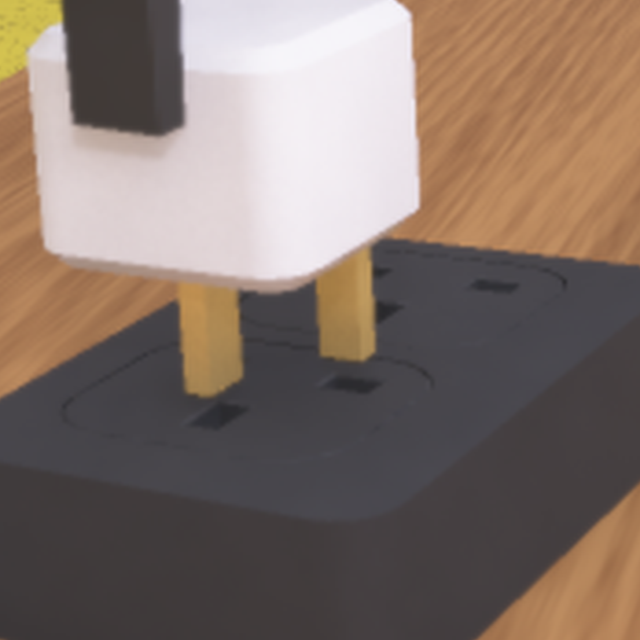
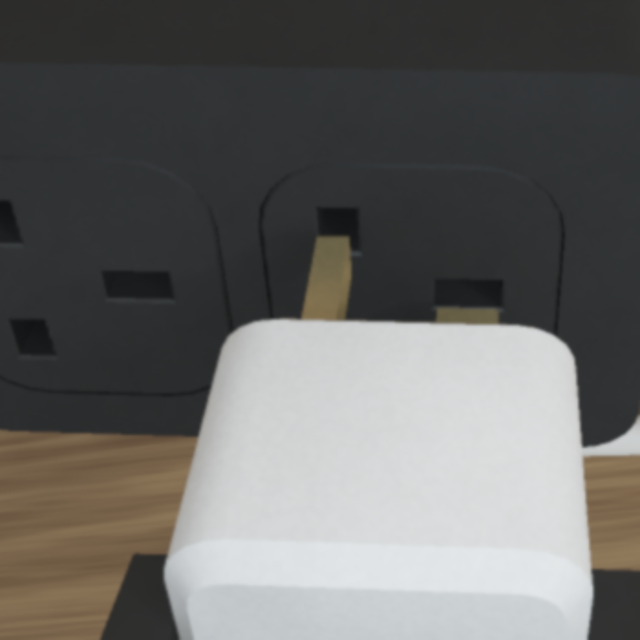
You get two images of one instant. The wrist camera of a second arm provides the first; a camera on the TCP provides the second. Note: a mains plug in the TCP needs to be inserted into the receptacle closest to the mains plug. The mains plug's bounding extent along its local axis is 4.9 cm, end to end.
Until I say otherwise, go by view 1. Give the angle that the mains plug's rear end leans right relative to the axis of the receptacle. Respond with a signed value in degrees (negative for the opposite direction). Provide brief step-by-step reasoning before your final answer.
Leading end at (243, 369)
30 mm back along its center line: (229, 156)
If it were straight, that would be at (229, 156)
The difference has a component of 0.1 px right
At about 7.53 px/mm, that's 0.1 / 7.53 = 0.0 mm
Its rear end leans asin(0.0 / 30) = 0° that way
Final answer: 0
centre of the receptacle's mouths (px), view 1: (246, 395)
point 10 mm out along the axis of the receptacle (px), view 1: (242, 325)
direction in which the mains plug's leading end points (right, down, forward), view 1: [0.07, 0.97, 0.25]
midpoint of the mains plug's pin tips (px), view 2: (411, 315)
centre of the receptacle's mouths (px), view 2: (412, 294)
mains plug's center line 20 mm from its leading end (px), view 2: (400, 440)
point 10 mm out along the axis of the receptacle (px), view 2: (408, 350)
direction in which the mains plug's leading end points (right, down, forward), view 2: [0.04, -0.57, 0.82]
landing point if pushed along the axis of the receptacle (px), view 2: (412, 295)
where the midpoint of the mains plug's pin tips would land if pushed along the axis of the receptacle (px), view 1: (245, 395)
